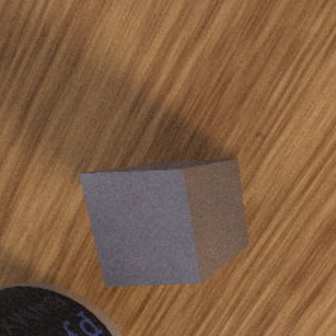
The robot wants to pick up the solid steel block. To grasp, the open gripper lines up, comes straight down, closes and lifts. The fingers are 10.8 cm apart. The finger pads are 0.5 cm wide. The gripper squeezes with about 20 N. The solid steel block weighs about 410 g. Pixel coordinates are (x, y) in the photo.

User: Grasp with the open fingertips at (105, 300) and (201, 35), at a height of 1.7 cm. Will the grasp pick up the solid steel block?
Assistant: No.
